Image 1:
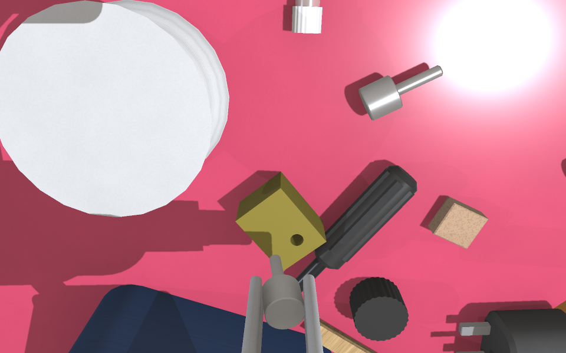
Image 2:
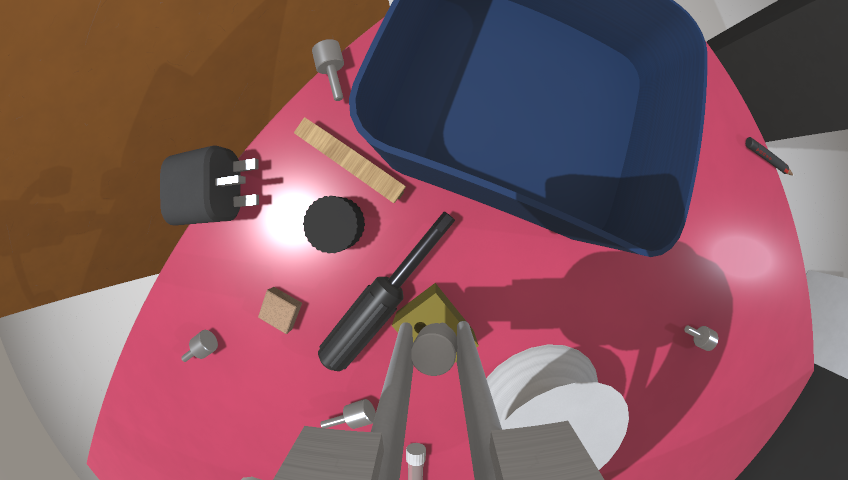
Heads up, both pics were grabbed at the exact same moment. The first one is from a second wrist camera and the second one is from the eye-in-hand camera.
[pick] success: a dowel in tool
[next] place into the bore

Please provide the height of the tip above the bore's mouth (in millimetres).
10.8 mm
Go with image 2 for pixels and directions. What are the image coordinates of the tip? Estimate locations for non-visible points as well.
(442, 327)
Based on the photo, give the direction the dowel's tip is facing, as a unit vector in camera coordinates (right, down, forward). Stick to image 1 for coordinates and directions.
[-0.13, -0.43, 0.90]
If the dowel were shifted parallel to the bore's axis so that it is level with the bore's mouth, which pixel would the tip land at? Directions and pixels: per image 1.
(275, 247)
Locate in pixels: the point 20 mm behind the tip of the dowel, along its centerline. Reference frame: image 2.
(438, 340)
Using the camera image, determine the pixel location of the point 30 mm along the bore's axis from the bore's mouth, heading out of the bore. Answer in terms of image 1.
(298, 272)
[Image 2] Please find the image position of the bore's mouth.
(420, 327)
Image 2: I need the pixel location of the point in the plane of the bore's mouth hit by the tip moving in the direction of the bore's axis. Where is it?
(442, 320)
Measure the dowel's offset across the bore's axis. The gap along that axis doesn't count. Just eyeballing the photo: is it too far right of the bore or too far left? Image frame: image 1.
It's too far left.
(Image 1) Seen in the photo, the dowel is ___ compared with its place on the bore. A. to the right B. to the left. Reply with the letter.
B
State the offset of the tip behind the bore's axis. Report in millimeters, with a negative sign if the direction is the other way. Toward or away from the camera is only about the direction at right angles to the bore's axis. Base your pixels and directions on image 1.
4.1
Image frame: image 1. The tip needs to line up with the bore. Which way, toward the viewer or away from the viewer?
Toward
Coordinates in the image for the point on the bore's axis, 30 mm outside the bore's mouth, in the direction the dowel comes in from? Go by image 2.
(418, 351)
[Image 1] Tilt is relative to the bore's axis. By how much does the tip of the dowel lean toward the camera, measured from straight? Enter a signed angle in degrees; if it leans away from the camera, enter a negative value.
5°
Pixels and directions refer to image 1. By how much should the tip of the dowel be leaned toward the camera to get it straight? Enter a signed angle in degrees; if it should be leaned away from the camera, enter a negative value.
-5°
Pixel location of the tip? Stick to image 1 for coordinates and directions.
(274, 258)
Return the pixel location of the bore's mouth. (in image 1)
(296, 240)
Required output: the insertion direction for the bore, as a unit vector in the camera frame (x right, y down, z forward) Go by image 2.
[0.02, -0.09, 1.00]
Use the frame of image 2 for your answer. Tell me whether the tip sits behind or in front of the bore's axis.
In front
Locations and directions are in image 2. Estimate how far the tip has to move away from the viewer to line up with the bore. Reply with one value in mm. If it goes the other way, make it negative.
4.3
